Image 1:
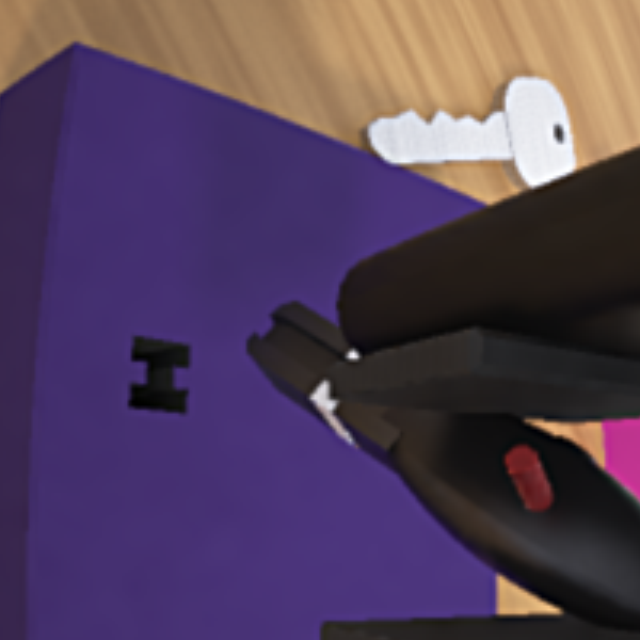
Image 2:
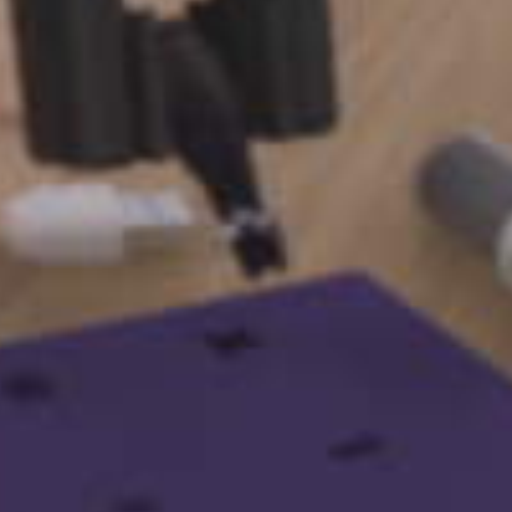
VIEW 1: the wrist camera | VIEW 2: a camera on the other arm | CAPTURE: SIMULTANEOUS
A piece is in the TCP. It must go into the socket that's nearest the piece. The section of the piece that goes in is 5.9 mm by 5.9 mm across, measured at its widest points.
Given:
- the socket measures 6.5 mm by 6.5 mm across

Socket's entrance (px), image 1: (160, 375)
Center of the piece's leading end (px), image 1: (271, 336)
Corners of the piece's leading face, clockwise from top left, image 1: (278, 306), (296, 332), (266, 366), (245, 341)
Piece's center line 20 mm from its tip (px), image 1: (446, 452)
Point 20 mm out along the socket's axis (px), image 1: (311, 354)
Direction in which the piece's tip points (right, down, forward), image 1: [-0.74, -0.51, 0.43]
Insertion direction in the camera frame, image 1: [-0.80, -0.02, 0.60]
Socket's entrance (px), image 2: (234, 341)
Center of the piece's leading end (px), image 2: (269, 266)
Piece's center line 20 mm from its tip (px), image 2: (220, 159)
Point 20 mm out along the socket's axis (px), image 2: (244, 204)
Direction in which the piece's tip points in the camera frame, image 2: [0.32, 0.63, 0.71]
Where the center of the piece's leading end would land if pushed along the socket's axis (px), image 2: (262, 347)
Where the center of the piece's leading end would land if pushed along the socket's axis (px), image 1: (187, 350)

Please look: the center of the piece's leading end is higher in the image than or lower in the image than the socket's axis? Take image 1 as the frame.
Higher

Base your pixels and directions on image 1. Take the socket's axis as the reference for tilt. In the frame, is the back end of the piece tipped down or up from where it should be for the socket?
down

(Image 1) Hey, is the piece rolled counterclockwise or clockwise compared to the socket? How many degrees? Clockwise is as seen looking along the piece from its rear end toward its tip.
28° clockwise

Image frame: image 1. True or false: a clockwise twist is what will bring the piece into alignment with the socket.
False

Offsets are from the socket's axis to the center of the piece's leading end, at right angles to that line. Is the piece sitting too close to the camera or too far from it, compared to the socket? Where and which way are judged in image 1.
Too far

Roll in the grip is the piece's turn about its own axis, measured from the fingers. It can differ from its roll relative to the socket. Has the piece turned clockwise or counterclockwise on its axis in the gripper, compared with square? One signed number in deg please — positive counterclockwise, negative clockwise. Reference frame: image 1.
-26

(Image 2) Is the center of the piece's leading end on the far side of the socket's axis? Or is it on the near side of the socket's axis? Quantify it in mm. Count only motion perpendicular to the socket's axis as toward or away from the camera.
1 mm to the near side

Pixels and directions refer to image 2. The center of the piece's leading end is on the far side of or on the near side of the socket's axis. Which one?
Near side

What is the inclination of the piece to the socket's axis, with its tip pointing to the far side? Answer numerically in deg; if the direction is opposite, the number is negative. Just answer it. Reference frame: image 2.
+23

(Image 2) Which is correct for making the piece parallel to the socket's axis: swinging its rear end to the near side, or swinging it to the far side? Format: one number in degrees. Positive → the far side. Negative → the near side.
+23
